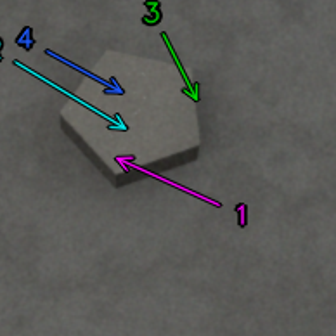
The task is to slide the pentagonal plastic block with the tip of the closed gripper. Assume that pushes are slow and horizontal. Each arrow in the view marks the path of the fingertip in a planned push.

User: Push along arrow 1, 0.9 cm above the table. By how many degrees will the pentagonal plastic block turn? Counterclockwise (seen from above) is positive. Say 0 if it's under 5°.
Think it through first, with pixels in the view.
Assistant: The push goes from (219, 205) to (117, 158).
In the view, it goes mostly left.
The center of mass is at (134, 116).
The push's line passes below the center of mass.
Pushing left, below the center of mass, turns it clockwise.
Answer: -32
